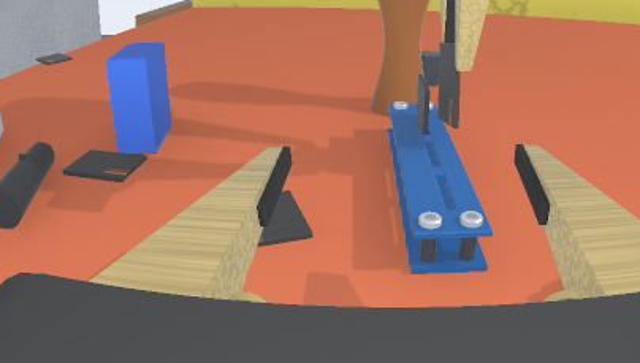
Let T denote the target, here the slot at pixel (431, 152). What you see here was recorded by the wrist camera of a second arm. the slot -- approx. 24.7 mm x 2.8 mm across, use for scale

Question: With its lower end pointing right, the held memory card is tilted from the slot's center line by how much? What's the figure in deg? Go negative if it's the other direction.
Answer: 2
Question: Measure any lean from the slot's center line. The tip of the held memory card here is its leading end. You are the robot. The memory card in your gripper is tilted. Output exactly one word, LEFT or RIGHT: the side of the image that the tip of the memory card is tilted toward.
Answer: RIGHT
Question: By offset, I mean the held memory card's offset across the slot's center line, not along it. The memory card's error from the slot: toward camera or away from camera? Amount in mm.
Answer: Away from camera, 13 mm.
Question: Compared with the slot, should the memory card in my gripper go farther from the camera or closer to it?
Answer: It should go closer to the camera.
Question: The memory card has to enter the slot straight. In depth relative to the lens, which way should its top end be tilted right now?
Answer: Toward the lens
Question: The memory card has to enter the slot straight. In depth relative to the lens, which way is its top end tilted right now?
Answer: Away from the lens
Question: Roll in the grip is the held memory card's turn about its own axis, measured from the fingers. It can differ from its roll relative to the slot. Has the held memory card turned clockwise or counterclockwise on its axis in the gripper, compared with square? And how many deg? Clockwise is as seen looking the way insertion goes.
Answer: 5° counterclockwise
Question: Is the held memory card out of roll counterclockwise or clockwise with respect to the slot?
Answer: Counterclockwise
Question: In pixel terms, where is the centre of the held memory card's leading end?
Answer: (447, 123)
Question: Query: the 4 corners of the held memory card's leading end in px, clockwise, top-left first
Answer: (437, 118), (442, 118), (458, 128), (453, 128)
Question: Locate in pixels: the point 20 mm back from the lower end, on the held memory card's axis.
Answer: (449, 73)
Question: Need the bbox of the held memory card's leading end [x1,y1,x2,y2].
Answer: [437, 118, 458, 128]
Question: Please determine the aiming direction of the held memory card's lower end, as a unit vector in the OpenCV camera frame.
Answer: [-0.01, 0.99, 0.11]
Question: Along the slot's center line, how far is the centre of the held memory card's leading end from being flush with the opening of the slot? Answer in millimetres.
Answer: 8 mm
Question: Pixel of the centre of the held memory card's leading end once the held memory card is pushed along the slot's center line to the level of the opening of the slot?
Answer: (446, 140)
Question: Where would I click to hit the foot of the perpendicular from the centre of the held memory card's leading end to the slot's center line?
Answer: (432, 134)
